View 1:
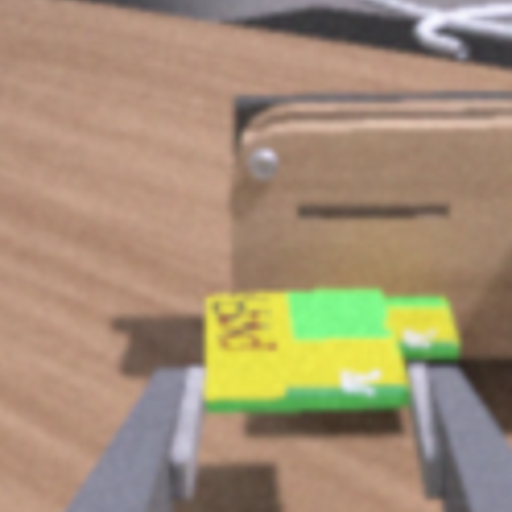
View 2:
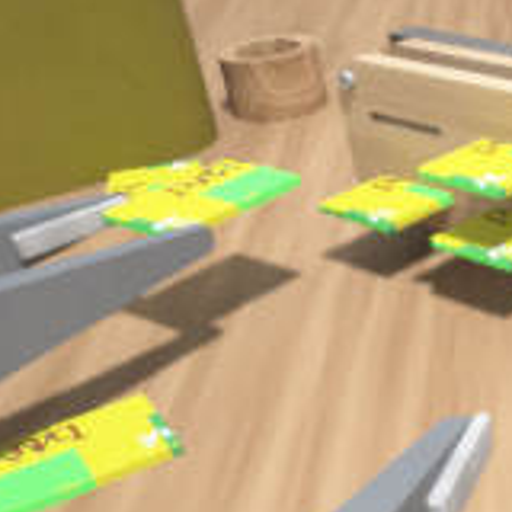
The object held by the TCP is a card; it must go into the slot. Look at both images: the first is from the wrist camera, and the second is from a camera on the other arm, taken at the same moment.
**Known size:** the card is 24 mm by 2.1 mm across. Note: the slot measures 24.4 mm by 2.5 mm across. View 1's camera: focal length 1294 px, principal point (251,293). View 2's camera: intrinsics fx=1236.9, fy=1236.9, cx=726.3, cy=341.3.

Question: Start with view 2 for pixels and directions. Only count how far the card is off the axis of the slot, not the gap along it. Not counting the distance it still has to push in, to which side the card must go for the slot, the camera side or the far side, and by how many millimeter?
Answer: To the camera side, 12.8 mm.
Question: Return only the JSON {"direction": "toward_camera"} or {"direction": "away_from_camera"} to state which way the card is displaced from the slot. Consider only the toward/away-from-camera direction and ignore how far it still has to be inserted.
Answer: {"direction": "away_from_camera"}
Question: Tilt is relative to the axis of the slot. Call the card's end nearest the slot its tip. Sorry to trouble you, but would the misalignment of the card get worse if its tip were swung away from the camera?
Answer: Yes
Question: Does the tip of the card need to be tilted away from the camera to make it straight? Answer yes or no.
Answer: no
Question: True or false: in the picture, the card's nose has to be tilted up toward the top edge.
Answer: False
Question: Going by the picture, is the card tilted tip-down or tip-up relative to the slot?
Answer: tip-up
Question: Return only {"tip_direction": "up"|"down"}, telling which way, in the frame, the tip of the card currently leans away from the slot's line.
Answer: {"tip_direction": "up"}
